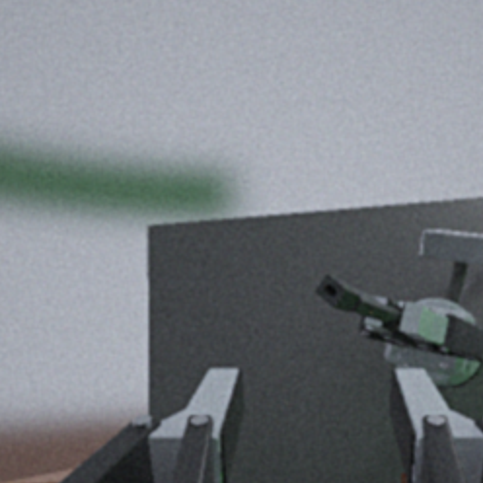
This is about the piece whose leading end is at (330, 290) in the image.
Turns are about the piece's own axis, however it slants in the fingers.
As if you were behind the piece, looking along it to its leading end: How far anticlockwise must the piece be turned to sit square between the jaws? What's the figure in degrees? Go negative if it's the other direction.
-27.6

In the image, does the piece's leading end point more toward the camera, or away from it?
toward

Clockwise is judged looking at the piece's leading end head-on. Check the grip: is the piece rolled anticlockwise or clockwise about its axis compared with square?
clockwise

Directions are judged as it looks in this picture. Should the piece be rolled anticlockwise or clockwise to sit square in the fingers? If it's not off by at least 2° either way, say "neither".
anticlockwise

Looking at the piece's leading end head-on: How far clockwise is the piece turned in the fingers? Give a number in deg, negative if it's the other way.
27.6
